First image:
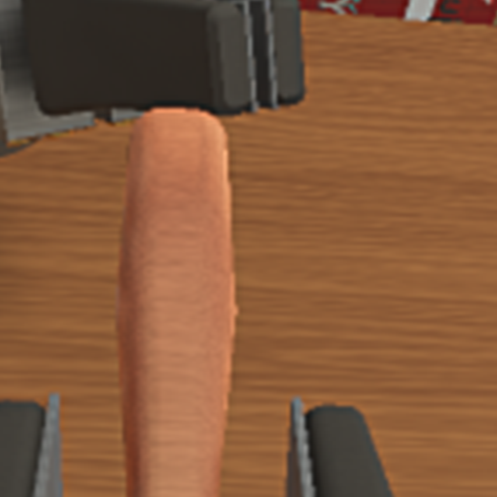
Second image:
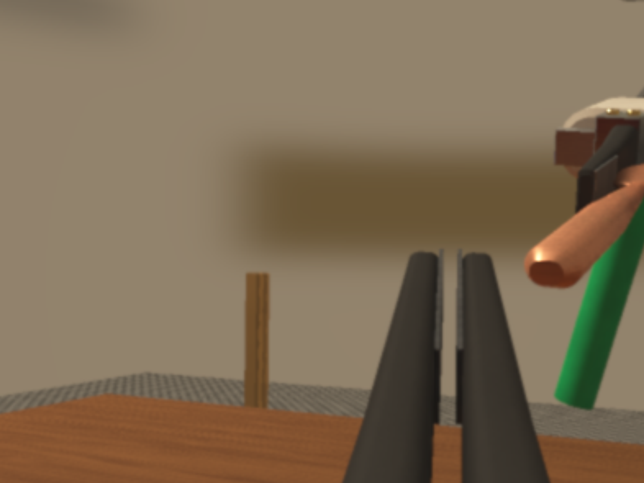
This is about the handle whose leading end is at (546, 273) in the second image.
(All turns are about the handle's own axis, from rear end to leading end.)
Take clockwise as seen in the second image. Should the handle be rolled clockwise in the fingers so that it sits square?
Yes
